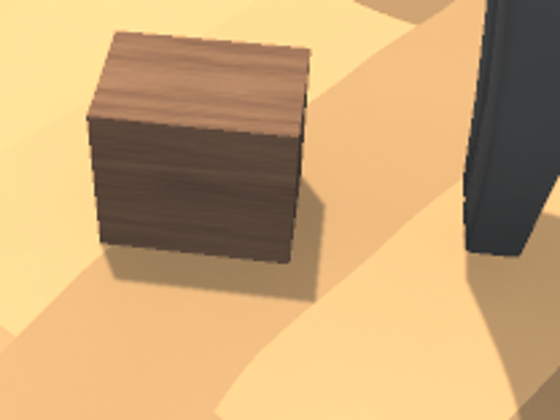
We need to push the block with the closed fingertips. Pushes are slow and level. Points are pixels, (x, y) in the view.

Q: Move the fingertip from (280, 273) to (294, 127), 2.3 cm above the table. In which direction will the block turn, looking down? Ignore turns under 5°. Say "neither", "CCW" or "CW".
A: CCW
